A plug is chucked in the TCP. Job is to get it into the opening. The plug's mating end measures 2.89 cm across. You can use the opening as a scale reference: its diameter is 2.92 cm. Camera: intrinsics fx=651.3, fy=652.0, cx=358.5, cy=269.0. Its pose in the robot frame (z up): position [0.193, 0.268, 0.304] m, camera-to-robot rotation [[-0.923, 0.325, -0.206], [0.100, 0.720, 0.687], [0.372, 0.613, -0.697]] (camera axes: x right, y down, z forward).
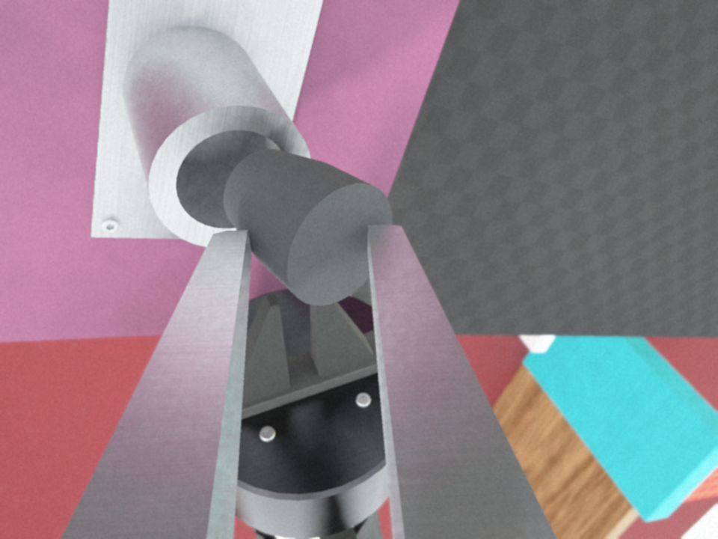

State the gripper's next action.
Swing the plug's rear end 18.9 degrees left, pivoting on its leading end. Shift the plug 5.5 mm left and 3.3 mm to the near side. Then push it straight in.
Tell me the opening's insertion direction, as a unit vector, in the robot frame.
[0.00, 0.00, -1.00]
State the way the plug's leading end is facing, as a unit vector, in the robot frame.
[0.33, 0.02, -0.95]
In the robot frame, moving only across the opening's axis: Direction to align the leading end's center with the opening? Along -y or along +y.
-y
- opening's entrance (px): (233,181)
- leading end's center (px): (261,190)
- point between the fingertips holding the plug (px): (308,238)
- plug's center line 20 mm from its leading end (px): (308,223)
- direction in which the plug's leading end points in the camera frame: [-0.65, -0.46, 0.60]
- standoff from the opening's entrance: 3.8 mm
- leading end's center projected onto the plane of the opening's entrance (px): (257,182)
